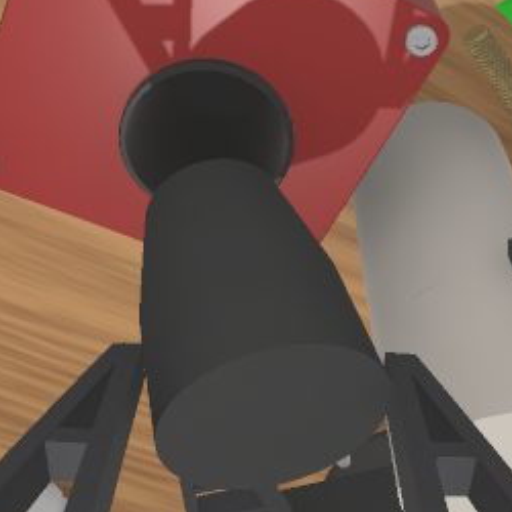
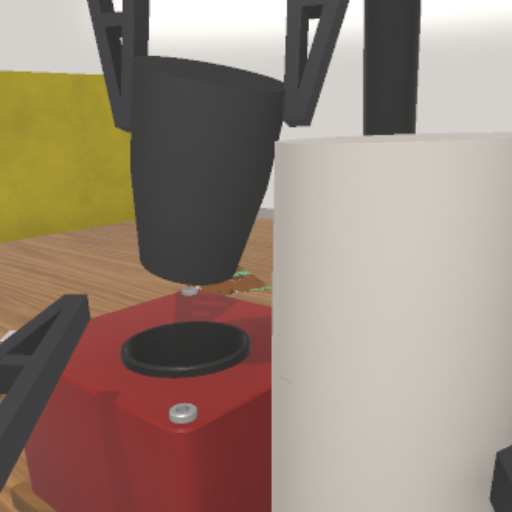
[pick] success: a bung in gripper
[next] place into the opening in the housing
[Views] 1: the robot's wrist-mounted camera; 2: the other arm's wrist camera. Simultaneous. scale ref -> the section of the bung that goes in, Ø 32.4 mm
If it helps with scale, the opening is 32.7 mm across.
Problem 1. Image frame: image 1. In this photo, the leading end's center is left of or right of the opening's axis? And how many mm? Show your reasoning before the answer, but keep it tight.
Leading end at [213, 214], opening at [205, 144]
Gap along the axis ≈ 22.8 mm
Pushed straight in, it lands at [222, 152]
Its miss has a component of 18.1 px right
Scale that way ≈ 4.99 px/mm
Offset = 18.1 / 4.99 = 3.6 mm
Final answer: 3.6 mm right
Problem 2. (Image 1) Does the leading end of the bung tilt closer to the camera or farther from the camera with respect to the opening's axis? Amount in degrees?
4 degrees closer
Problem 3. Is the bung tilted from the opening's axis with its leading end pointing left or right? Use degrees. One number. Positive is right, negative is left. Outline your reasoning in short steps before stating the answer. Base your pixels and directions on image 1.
Leading end at [213, 214]
30 mm back along its center line: [250, 340]
If it were straight, that would be at [198, 327]
The difference has a component of 54.2 px right
At about 6.64 px/mm, that's 54.2 / 6.64 = 8.2 mm
Its back end leans asin(8.2 / 30) = 16° that way, so its leading end points left
Final answer: -16
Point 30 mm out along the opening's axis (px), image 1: [190, 229]
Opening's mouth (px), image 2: [186, 342]
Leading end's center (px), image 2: [188, 262]
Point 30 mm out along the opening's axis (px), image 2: [177, 233]
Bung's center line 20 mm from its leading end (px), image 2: [198, 187]
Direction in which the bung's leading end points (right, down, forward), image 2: [-0.18, 0.86, 0.47]
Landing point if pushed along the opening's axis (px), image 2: [195, 345]
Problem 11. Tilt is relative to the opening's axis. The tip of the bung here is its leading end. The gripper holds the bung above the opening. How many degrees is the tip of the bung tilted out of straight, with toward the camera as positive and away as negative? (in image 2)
-13°
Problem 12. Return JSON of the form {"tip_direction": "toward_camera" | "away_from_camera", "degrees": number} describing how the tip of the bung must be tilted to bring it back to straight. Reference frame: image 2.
{"tip_direction": "toward_camera", "degrees": 13}
